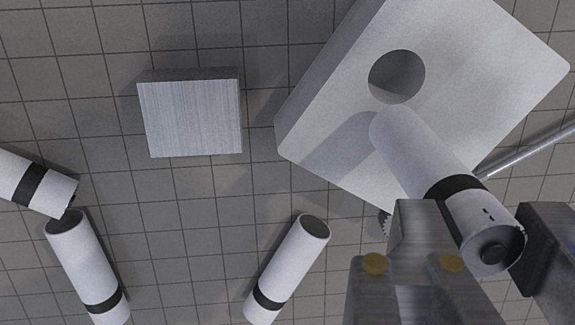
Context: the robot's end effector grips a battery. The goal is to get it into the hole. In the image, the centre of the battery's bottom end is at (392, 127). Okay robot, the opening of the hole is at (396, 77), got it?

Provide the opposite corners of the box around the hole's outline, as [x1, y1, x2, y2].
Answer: [367, 49, 425, 104]

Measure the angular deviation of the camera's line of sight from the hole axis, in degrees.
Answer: 27.9

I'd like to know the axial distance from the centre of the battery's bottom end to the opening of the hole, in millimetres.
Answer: 9.8

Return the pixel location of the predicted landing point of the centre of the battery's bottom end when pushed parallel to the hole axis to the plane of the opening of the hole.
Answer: (385, 115)

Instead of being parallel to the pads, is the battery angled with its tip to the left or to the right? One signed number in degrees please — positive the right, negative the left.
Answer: -9.0

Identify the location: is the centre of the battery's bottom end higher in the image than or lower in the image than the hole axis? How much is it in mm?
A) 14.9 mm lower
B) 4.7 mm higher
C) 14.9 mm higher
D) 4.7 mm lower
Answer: A

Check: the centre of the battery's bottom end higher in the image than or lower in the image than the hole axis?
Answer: Lower

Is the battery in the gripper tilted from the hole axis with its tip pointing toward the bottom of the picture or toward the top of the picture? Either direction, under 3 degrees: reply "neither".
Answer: neither
